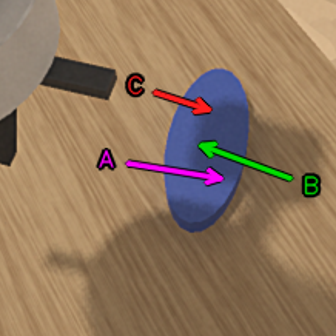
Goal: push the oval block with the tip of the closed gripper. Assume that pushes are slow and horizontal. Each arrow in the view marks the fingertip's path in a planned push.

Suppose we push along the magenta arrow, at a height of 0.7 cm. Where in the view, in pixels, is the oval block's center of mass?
[207, 146]

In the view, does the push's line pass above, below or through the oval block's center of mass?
Below it

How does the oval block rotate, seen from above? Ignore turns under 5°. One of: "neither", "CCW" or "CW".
CCW
